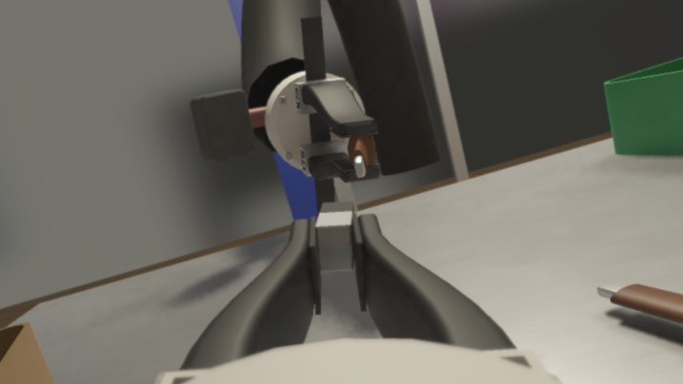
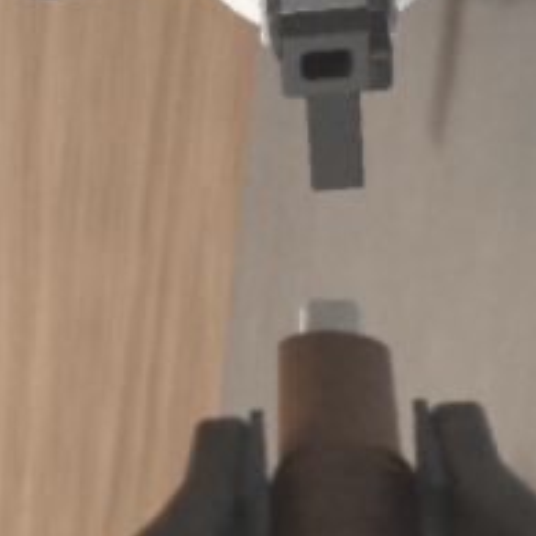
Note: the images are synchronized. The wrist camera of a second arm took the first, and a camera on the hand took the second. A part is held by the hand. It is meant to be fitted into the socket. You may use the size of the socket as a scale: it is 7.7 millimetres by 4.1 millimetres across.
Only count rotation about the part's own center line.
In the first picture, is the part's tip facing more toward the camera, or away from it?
toward

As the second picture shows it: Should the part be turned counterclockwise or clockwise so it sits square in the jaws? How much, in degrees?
counterclockwise, 8.6°
